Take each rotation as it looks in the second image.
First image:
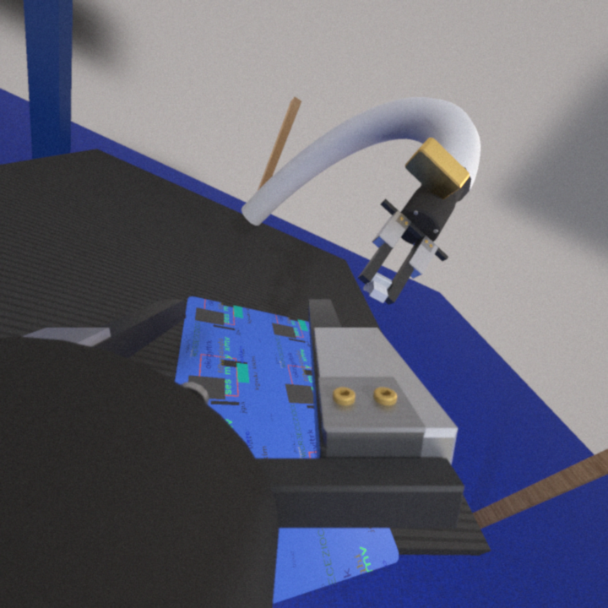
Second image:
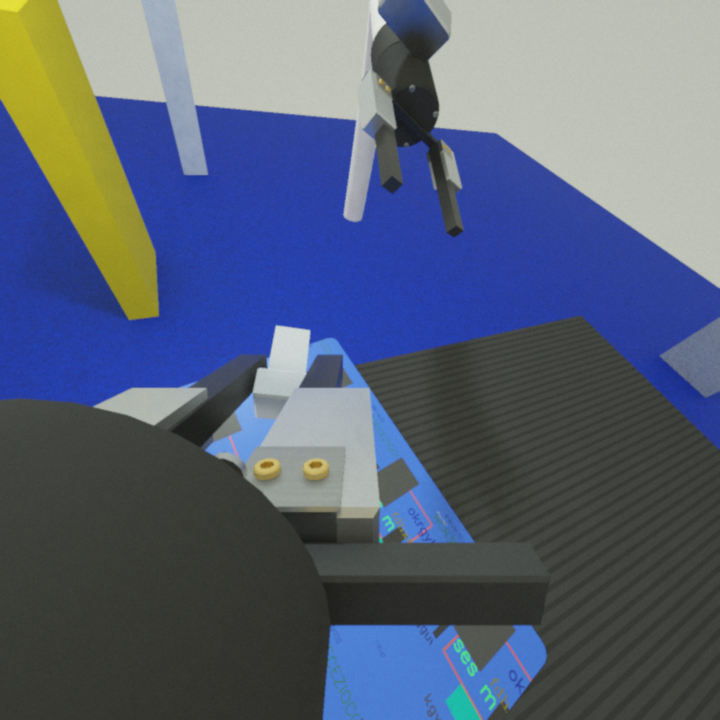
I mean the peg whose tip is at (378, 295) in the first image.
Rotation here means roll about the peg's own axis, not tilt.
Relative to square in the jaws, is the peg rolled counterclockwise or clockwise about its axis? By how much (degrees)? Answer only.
Clockwise, 13 degrees

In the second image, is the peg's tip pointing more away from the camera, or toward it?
Away
